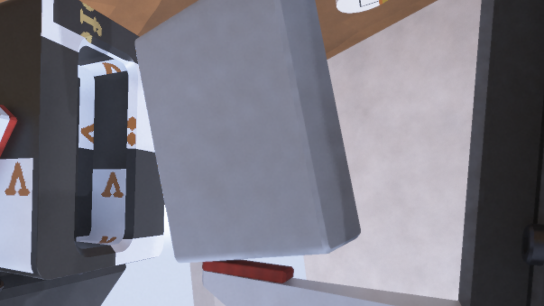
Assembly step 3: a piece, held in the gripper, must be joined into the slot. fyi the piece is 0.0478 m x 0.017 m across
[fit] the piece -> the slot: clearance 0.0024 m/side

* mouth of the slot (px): [109, 150]
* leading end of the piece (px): [178, 150]
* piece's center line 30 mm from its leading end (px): [310, 108]
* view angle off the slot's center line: 52°
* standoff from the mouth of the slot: 26 mm
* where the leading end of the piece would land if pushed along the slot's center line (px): [89, 153]
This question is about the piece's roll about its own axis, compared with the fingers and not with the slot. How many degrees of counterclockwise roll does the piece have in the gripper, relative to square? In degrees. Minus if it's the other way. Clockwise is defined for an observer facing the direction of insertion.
7
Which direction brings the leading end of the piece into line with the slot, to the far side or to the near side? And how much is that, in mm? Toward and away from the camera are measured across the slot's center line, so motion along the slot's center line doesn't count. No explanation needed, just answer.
far side, 8 mm
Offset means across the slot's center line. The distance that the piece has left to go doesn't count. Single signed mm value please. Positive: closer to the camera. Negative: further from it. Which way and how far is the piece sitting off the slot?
8
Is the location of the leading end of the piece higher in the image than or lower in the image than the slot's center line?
lower
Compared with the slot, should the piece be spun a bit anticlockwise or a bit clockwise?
clockwise
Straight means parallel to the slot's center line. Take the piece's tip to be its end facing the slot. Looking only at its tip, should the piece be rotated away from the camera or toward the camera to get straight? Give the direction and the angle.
Toward the camera, 10°
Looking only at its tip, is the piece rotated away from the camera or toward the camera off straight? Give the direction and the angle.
Away from the camera, 10°
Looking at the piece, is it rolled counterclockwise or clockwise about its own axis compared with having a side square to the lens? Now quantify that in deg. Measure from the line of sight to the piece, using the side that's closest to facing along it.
clockwise, 10°
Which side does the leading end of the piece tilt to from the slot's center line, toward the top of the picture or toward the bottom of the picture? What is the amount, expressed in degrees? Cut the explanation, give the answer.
down, 12°
